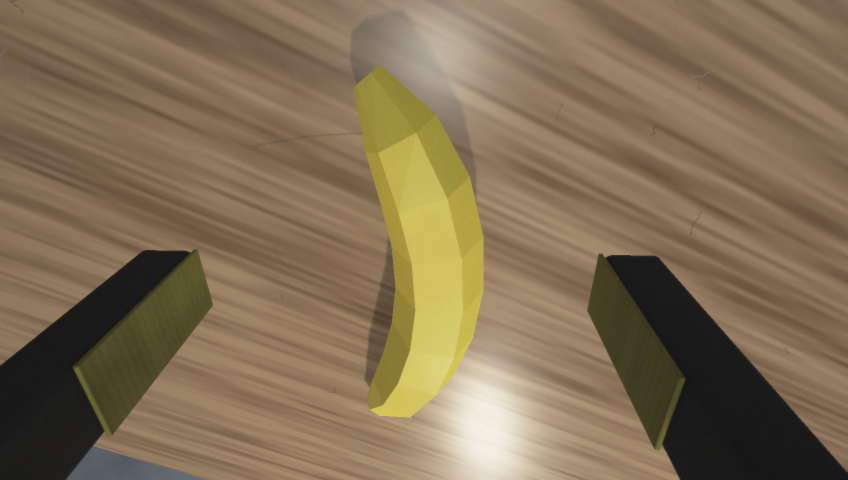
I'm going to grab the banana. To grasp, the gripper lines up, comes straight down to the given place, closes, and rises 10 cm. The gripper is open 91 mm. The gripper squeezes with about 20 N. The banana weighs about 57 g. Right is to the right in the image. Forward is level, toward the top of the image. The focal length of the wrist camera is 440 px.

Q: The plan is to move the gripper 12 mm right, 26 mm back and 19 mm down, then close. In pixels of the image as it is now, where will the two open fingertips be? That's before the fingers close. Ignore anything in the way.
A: (294, 318) and (597, 323)

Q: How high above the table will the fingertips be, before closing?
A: 31 mm

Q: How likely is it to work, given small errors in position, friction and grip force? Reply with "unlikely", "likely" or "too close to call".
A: unlikely

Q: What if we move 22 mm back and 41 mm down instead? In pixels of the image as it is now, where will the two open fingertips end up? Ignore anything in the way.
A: (277, 266) and (543, 270)

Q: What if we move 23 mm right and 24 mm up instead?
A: (268, 347) and (761, 356)

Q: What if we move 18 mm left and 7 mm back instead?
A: (142, 300) and (513, 305)

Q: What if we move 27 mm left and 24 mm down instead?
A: (155, 230) and (470, 233)

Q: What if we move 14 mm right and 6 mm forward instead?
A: (259, 257) and (660, 261)

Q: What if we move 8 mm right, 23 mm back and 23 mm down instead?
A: (284, 301) and (582, 306)

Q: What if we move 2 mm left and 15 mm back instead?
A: (213, 327) and (575, 333)
